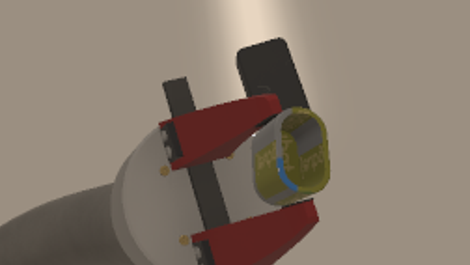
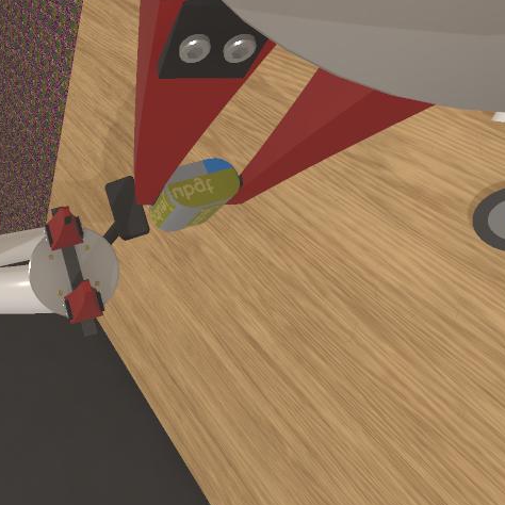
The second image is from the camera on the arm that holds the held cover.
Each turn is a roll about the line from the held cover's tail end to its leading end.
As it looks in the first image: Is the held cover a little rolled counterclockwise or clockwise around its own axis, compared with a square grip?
Clockwise
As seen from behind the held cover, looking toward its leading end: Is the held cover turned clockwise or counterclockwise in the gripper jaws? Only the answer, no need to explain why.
Counterclockwise
